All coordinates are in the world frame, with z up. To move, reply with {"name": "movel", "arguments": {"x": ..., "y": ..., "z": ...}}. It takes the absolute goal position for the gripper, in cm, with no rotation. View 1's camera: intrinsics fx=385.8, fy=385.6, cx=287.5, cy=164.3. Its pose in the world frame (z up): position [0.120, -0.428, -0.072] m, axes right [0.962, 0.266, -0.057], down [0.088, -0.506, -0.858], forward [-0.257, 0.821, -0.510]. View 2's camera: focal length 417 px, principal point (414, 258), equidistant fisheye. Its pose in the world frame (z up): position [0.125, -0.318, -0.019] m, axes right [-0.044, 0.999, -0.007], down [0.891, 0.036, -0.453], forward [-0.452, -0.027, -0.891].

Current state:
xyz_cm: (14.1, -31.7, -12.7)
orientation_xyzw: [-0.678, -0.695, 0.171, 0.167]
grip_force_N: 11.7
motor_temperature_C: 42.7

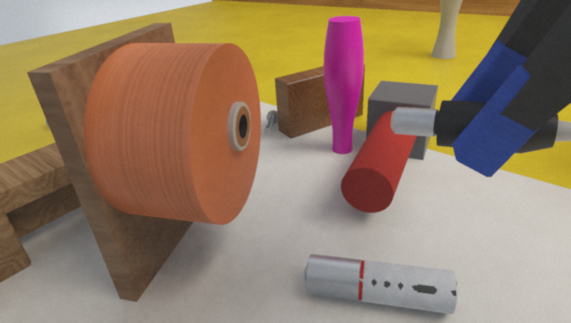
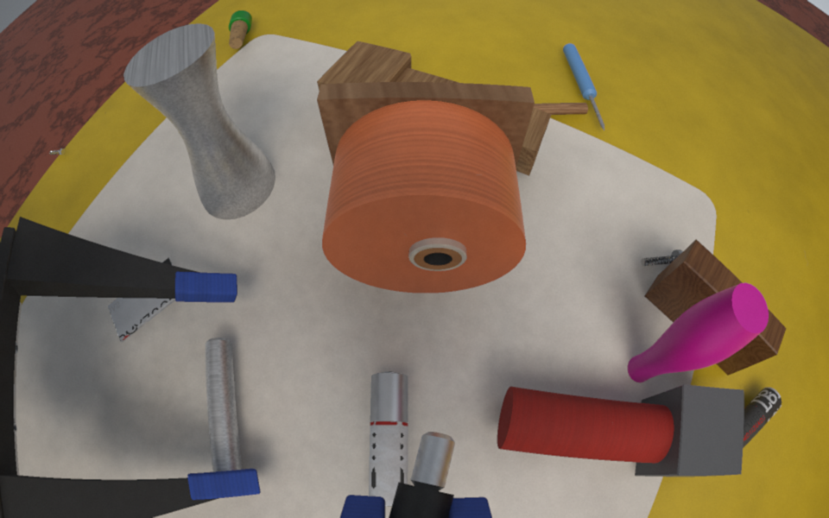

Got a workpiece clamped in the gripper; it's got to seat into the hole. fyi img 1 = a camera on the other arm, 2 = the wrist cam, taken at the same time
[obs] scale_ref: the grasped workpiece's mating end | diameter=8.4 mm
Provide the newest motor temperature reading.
42.7 C
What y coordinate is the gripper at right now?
-31.7
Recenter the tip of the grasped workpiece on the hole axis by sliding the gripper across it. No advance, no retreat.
{"name": "movel", "arguments": {"x": 14.1, "y": -31.7, "z": -13.2}}
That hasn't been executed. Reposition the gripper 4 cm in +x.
{"name": "movel", "arguments": {"x": 18.1, "y": -31.7, "z": -12.7}}
